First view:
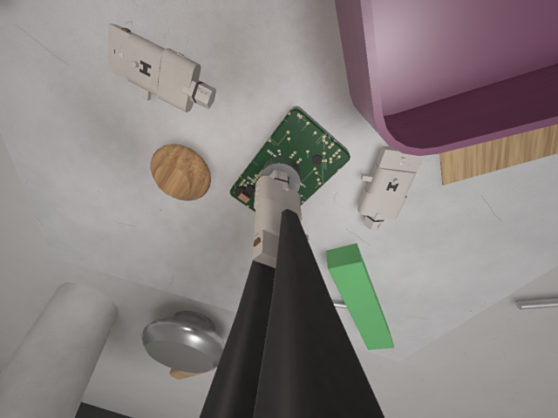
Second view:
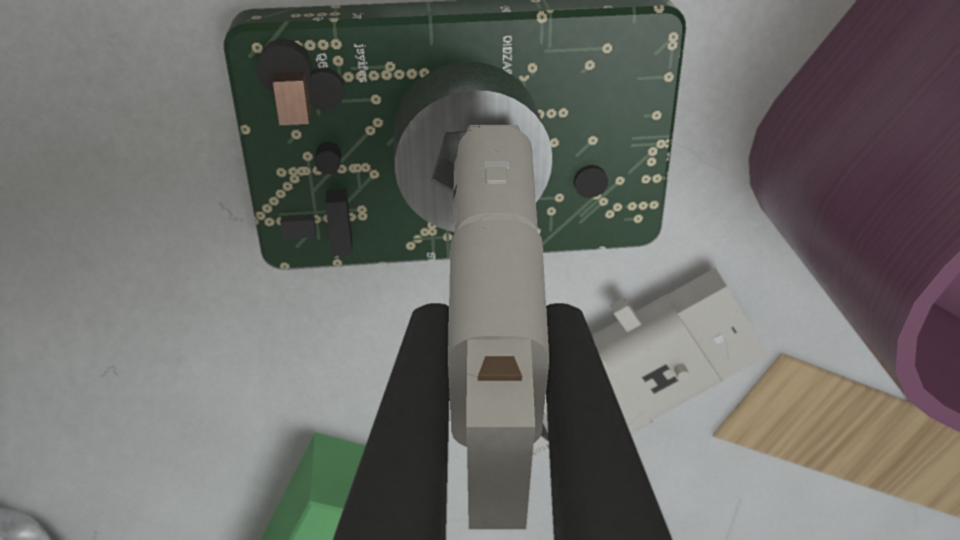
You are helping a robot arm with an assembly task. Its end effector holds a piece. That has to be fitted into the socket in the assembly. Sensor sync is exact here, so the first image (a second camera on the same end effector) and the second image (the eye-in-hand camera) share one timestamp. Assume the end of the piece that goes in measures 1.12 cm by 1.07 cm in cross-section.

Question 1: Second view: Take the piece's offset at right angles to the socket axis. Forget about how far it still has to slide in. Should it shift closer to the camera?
No
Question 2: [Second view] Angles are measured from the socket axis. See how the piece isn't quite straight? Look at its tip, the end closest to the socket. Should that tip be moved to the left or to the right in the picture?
Left
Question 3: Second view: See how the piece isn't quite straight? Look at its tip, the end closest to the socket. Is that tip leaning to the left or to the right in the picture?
Right
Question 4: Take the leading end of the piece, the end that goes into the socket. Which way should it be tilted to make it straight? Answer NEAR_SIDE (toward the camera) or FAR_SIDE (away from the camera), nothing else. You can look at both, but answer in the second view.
FAR_SIDE
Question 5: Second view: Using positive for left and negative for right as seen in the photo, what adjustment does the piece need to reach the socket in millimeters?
+3.2 mm
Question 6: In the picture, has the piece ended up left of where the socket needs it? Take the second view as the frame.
No
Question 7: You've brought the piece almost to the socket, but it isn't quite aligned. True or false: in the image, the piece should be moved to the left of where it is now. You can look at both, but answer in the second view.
True
